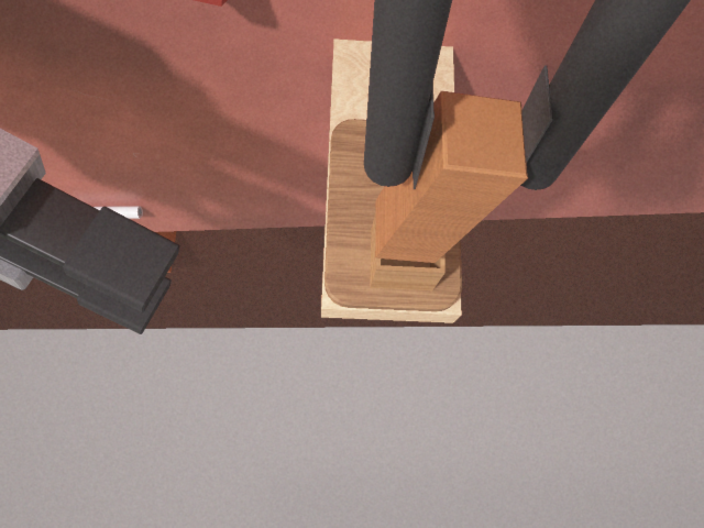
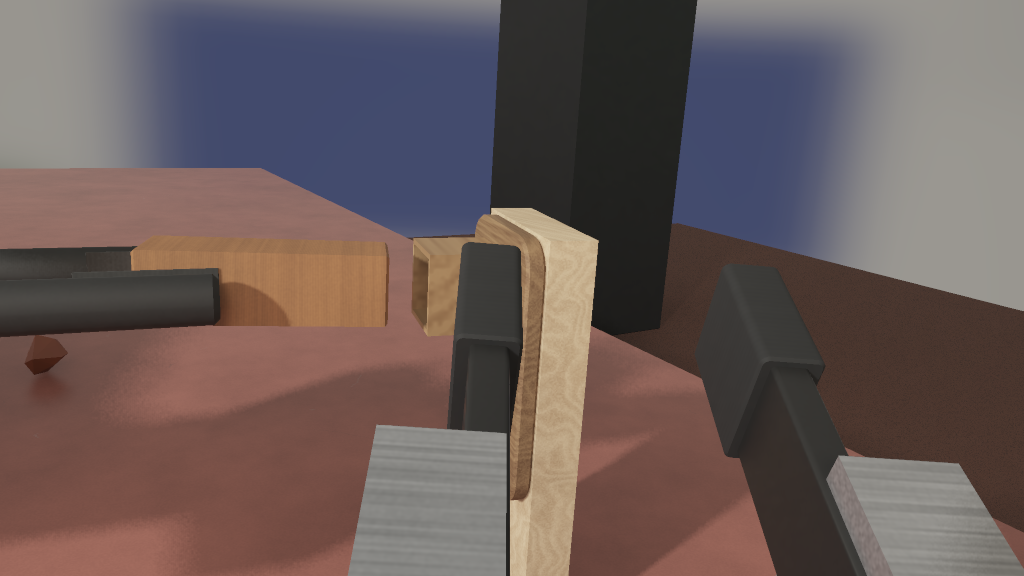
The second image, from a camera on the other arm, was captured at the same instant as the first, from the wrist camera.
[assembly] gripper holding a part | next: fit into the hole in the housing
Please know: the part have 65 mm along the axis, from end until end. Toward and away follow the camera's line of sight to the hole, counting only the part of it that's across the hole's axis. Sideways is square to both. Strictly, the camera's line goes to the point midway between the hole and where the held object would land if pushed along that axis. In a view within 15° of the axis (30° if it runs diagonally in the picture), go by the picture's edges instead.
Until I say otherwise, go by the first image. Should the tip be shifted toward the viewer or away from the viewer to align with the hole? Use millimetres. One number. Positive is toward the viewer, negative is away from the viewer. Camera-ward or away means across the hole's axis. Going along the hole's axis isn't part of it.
-3.2

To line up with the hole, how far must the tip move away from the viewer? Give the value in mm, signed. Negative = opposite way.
3.2
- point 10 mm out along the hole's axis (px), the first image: [415, 228]
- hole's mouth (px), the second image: [420, 285]
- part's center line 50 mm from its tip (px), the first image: [460, 163]
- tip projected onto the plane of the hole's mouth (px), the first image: [400, 243]
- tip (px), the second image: [387, 283]
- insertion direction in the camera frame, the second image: [0.95, -0.03, 0.32]
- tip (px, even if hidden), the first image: [404, 232]
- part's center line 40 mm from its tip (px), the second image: [241, 280]

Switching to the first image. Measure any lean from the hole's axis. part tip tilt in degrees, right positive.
-7.4

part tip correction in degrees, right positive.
7.4
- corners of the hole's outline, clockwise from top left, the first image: [381, 209], [439, 213], [440, 268], [380, 265]
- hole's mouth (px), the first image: [410, 238]
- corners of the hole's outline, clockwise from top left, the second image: [414, 243], [428, 259], [426, 329], [412, 308]

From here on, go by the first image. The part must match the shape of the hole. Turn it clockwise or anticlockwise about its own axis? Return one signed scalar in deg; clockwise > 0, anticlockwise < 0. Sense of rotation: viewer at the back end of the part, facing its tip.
0.6
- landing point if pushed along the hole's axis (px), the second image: [423, 282]

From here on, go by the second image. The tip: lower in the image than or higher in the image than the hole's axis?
higher

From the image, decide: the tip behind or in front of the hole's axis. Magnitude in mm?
in front, 4.1 mm
